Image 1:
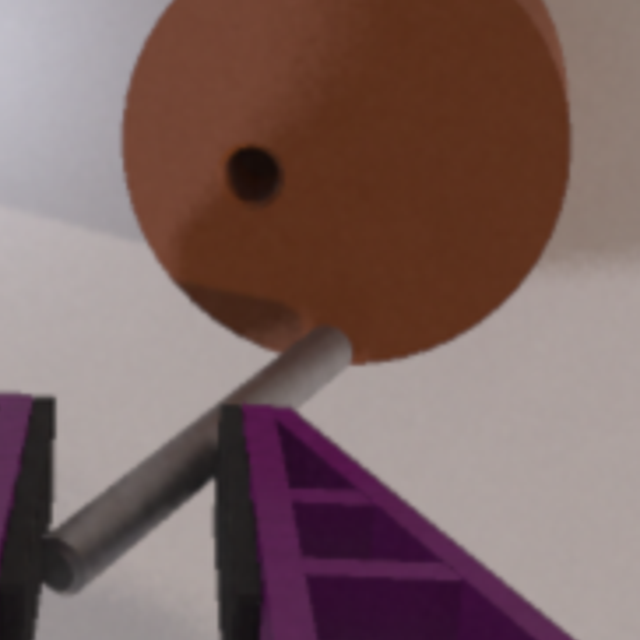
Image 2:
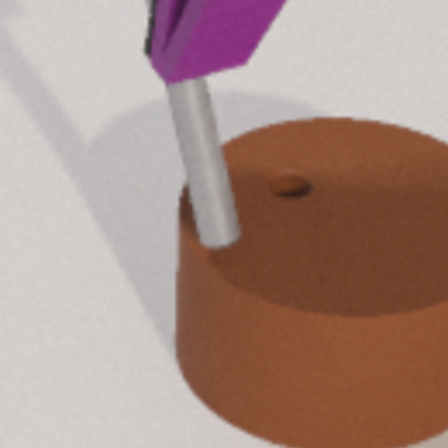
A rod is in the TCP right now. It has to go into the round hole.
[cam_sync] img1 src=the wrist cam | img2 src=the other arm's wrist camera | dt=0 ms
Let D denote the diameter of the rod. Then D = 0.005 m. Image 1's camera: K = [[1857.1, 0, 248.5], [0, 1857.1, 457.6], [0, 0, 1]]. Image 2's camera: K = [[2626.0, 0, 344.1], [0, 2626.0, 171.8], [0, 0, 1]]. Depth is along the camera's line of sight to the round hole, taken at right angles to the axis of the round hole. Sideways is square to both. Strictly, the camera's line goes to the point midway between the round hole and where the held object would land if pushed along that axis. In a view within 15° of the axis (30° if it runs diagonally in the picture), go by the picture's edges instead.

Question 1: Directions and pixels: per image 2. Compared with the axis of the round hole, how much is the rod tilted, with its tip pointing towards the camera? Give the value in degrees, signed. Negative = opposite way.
+14

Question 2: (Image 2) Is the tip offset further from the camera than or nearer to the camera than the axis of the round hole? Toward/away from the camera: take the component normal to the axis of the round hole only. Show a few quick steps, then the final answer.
Image 2: tip at [222, 242], round hole at [290, 183]
Image 1: tip at [331, 347], round hole at [250, 176]
Let g be the gap along the axis, d the offset away from image 2's camera, and s the offset to the right in image 2
s ≈ -8.2 mm
In image 2 it looks -7.8 mm out along the axis: 0.81 g + 0.58 d + 0.01 s = -7.8
In image 1 it looks 15.0 mm across the axis (right is positive): -0.99 d + 0.13 s = 15.0
Solving: g = 2.1 mm, d = -16.2 mm
=> Nearer

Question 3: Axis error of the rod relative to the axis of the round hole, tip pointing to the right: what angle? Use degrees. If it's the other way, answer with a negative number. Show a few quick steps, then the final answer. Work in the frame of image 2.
Tip at [222, 242]
20 mm back along its center line: [188, 93]
If it were straight, that would be at [227, 109]
The difference has a component of 40.9 px to the left
At about 8.35 px/mm, that's 40.9 / 8.35 = 4.9 mm
Its rear end leans asin(4.9 / 20) = 14° that way, so its tip points to the right
=> +14
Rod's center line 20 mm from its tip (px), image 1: [234, 425]
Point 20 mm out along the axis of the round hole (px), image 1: [218, 234]
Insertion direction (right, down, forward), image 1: [0.14, -0.39, 0.91]
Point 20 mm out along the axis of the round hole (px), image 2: [297, 53]
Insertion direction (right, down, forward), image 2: [-0.06, 0.81, 0.58]
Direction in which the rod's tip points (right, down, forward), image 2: [0.19, 0.92, 0.36]
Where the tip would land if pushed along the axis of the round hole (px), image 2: [221, 256]
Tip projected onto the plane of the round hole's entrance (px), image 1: [333, 339]

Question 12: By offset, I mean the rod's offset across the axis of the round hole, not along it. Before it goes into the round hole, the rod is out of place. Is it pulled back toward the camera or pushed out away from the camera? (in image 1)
Pushed out

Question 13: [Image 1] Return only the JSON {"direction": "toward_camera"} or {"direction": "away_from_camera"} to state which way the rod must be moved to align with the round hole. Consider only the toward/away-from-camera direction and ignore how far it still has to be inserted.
{"direction": "toward_camera"}

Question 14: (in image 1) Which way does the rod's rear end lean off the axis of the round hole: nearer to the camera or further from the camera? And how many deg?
Further, 10°

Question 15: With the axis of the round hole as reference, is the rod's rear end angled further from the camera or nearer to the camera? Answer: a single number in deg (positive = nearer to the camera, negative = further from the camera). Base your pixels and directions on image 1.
-10

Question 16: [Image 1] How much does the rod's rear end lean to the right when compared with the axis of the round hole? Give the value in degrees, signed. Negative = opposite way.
-17

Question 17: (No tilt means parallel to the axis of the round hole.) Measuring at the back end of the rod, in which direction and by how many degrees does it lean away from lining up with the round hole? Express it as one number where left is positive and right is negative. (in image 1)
+17°
